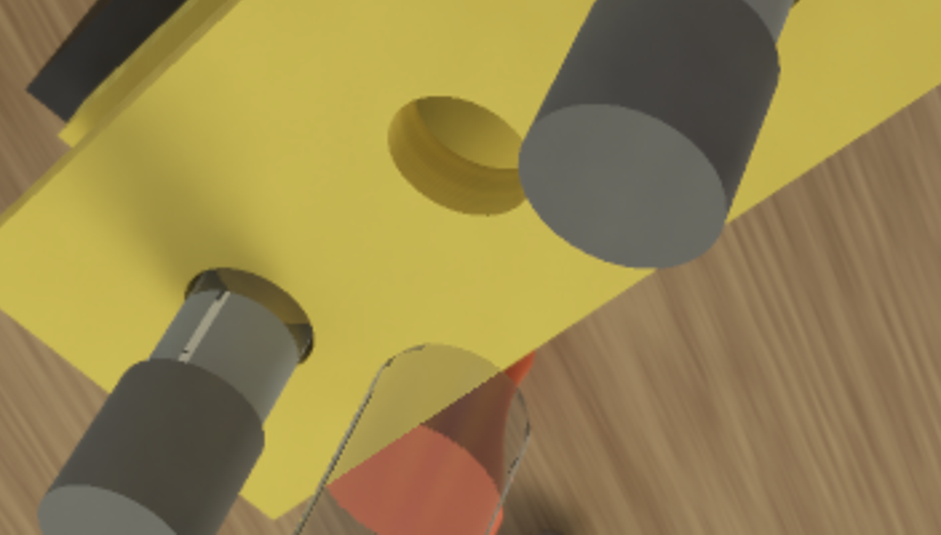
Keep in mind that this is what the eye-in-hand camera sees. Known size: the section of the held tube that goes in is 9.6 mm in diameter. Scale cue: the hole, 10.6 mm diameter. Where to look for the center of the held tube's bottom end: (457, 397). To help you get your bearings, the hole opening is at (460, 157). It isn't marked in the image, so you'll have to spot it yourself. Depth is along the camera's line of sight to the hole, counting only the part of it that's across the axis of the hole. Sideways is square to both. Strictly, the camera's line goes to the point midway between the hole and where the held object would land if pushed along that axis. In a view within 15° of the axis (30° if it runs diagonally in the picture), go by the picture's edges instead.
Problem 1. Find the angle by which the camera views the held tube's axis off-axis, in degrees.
53°

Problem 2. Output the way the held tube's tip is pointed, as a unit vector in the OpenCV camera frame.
[0.28, -0.56, 0.78]

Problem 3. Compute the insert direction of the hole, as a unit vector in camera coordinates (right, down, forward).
[0.28, -0.56, 0.78]

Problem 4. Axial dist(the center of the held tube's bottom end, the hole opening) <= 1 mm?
No

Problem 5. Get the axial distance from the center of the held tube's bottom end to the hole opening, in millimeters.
23.1 mm

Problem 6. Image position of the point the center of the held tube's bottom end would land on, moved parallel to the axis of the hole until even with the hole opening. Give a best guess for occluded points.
(582, 137)

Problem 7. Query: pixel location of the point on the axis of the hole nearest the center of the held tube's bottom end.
(323, 411)

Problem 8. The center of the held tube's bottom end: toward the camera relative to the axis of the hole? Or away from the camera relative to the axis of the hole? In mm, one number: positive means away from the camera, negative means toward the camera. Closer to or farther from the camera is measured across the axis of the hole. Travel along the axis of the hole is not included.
-7.0

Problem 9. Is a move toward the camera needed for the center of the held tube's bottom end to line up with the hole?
No

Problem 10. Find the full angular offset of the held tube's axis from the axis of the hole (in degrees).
0°
